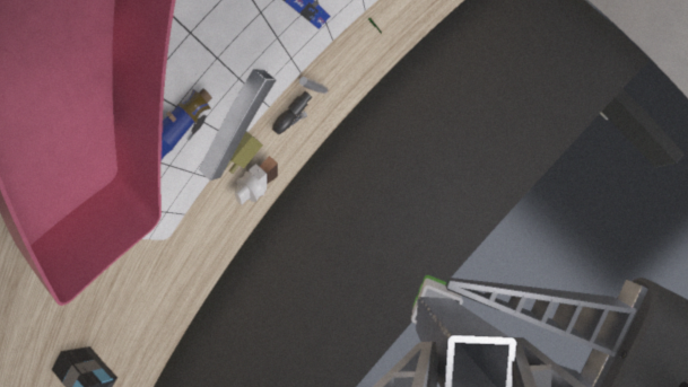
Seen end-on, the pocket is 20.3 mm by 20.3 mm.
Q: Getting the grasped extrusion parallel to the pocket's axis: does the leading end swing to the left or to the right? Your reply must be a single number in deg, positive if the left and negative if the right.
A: -5
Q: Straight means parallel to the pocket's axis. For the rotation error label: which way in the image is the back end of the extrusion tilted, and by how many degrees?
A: Right, 5°
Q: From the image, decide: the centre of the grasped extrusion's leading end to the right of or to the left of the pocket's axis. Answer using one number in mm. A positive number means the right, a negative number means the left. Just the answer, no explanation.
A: -1.8
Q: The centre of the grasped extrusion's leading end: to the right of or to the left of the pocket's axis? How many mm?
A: 1.8 mm left
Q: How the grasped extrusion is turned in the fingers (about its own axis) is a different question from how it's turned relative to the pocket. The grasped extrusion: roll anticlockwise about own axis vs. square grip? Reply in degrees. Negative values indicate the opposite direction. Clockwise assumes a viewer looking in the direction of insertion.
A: -7
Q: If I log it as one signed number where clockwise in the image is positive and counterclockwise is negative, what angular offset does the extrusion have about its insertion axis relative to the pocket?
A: -18°
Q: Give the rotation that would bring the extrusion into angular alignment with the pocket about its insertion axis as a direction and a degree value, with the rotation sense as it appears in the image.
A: clockwise 18 deg
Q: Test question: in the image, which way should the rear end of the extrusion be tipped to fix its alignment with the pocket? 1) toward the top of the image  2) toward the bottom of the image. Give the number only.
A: 2
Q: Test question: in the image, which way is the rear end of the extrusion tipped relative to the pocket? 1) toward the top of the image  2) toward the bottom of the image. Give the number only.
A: 1
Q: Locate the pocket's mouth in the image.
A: (437, 310)
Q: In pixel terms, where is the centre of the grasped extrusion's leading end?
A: (434, 315)
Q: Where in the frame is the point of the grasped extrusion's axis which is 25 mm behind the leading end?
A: (439, 321)
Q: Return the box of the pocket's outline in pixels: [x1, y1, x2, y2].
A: [414, 288, 460, 332]
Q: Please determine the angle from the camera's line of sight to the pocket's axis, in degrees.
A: 15
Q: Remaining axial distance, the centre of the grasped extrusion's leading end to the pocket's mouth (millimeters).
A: Unclear when looking along the axis: roughly 2 to 29 mm. A side view would help.
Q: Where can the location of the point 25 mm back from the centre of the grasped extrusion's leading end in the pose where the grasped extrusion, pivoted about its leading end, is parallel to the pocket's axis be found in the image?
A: (435, 328)
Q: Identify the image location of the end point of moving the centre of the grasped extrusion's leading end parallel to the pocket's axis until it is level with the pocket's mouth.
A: (434, 311)
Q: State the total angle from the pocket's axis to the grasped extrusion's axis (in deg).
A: 9
